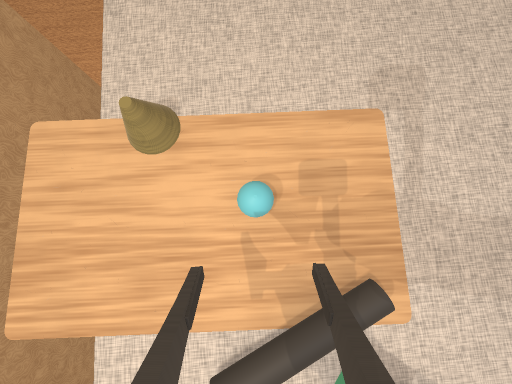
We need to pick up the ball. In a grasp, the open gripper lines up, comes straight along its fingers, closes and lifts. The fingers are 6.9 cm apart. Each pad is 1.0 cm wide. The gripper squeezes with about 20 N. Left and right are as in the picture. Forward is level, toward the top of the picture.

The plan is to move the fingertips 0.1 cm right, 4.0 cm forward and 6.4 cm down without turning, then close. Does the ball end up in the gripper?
No.

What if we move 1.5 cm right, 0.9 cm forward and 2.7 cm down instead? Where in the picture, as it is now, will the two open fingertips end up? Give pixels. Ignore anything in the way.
[232, 251] and [322, 249]

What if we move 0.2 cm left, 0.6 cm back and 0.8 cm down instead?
[203, 278] and [306, 275]

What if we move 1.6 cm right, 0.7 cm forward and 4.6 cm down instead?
[235, 251] and [317, 249]

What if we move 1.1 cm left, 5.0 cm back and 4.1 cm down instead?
[200, 326] and [288, 323]
